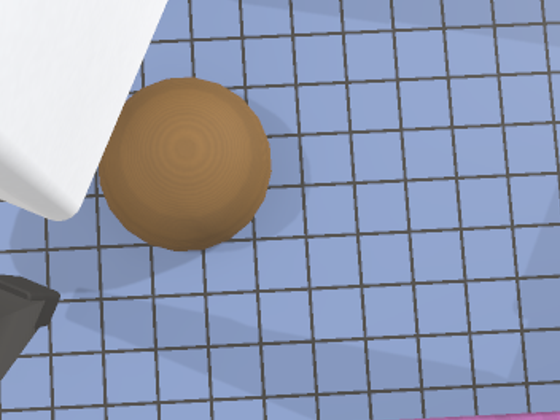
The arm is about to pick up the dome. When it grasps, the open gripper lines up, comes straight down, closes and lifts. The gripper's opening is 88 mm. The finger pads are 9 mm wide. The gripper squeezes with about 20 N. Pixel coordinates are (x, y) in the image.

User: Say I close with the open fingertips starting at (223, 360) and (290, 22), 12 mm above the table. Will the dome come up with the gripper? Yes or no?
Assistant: No
